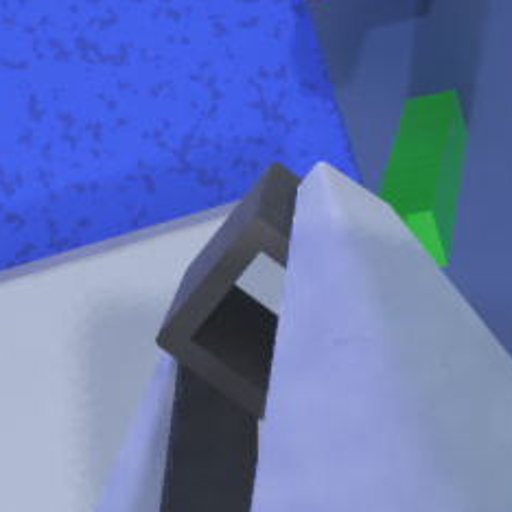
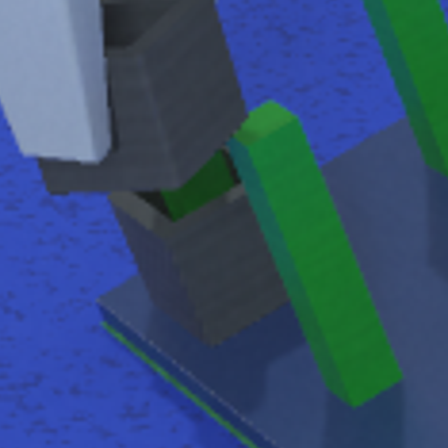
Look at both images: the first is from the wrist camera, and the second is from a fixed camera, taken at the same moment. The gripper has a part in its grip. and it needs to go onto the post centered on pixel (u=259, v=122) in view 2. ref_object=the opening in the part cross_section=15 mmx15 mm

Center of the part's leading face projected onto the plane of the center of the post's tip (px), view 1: (296,251)
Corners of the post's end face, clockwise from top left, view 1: (370,221), (431,210), (447,265), (387,275)
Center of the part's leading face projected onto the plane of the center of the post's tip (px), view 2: (157,175)
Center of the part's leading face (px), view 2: (149,156)
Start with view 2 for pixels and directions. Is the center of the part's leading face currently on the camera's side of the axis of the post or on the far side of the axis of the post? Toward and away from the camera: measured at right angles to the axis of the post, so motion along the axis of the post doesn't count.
Camera's side
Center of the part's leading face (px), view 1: (291,263)
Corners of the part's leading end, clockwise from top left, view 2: (44,196), (119,124), (252,116), (180,190)
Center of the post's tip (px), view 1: (409,243)
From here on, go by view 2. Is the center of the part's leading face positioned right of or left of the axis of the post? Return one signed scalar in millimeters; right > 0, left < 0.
-15.6
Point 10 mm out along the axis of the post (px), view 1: (400,281)
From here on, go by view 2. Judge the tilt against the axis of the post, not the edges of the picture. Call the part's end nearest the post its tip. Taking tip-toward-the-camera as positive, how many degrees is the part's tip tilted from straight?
5.0 degrees
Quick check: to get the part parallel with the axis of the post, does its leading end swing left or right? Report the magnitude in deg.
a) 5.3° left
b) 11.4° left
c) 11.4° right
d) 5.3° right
d
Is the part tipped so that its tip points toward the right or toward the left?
Its tip points toward the left.
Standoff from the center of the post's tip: 3.2 mm
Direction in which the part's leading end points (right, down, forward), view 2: [0.27, 0.92, 0.29]
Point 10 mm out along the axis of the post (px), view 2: (234,62)
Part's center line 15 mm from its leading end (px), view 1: (279,314)
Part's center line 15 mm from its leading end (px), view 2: (118,57)
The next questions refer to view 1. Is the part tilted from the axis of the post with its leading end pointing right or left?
Left
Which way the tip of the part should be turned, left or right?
It should be turned to the right.
